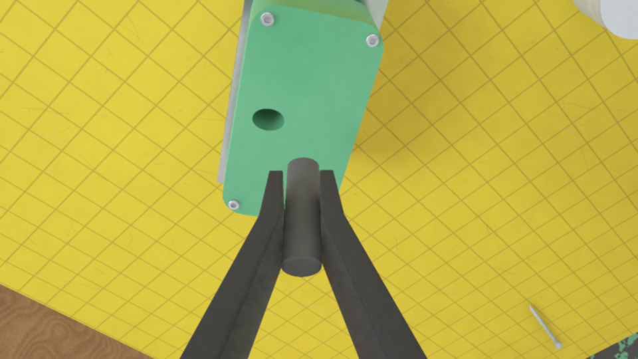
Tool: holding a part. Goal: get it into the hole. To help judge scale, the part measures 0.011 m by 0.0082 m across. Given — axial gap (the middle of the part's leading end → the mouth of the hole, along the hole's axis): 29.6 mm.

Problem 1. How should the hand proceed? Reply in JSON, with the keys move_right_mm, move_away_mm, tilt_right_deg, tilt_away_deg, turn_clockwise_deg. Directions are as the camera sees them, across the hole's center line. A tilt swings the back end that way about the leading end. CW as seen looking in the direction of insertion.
{"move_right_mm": -12.0, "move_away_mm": -2.0, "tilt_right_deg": 4, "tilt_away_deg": 1, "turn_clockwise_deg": 13}
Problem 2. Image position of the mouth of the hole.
[268, 119]
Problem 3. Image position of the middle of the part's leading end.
[303, 166]
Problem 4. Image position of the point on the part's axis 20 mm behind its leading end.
[302, 201]
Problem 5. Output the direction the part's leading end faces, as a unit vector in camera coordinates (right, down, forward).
[-0.01, -0.57, 0.82]
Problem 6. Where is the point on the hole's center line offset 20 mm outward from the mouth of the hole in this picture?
[268, 147]
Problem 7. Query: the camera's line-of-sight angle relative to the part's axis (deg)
34
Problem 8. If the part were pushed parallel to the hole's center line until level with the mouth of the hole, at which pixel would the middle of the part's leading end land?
[299, 123]
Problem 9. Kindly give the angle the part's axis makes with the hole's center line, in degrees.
4
